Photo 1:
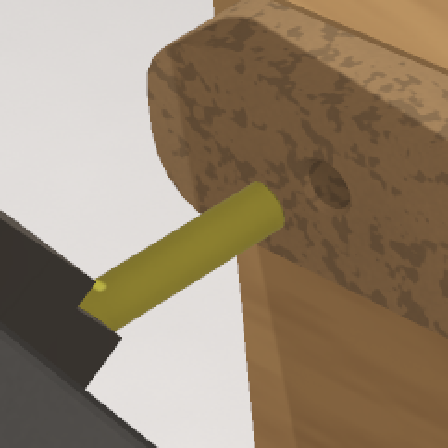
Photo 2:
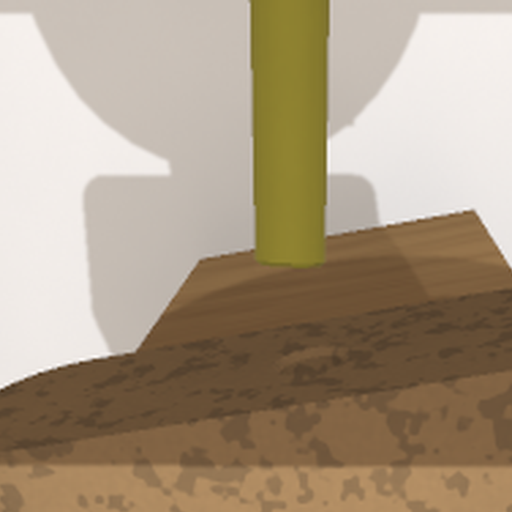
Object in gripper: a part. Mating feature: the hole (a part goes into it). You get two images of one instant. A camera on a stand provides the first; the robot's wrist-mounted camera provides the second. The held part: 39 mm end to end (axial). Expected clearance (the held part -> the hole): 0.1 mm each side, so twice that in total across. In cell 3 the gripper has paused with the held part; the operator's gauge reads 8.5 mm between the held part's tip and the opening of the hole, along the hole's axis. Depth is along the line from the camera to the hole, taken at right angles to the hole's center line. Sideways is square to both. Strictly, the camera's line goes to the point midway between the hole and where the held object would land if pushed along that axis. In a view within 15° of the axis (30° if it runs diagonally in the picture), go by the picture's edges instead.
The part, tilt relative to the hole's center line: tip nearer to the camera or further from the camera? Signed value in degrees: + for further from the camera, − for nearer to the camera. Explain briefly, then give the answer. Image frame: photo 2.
If it were straight, the part would be seen about 79° from end-on
It's seen about 86° from end-on
Its tail end leans 86 - 79 = 7° further from the camera, so its tip points nearer to the camera
Final answer: -7

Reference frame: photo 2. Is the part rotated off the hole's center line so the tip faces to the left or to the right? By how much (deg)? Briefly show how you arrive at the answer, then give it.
Tip at [290, 264]
10 mm back along its center line: [289, 117]
If it were straight, that would be at [262, 119]
The difference has a component of 27.6 px to the right
At about 13.44 px/mm, that's 27.6 / 13.44 = 2.1 mm
Its tail end leans asin(2.1 / 10) = 12° that way, so its tip points to the left
Final answer: 12° left

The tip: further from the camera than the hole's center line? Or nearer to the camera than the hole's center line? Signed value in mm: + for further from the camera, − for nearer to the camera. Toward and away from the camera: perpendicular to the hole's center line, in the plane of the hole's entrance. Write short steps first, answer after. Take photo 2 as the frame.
Photo 2: tip at [290, 264], hole at [311, 359]
Photo 1: tip at [270, 203], hole at [325, 188]
Let g be the gap along the axis, d the offset away from photo 2's camera, and s the offset to the right in photo 2
s ≈ -0.3 mm
In photo 2 it looks 7.4 mm out along the axis: 0.96 g + 0.28 d = 7.4
In photo 1 it looks -2.0 mm across the axis (down is positive): 0.77 d - 0.64 s = -2.0
Solving: g = 8.5 mm, d = -2.8 mm
Final answer: -2.8
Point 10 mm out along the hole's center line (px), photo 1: [262, 232]
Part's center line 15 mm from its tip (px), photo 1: [153, 275]
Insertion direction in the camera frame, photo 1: [0.60, -0.47, 0.65]
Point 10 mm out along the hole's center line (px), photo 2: [288, 237]
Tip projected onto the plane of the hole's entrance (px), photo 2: [310, 370]
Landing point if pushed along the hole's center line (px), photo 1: [323, 166]

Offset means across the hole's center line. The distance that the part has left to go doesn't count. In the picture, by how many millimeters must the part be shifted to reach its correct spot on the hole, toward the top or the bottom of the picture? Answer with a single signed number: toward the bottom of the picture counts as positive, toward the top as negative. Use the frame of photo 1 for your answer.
+2.0 mm

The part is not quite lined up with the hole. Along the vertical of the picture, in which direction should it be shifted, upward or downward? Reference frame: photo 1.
Downward

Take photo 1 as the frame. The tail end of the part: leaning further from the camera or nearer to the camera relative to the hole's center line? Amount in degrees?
13° further
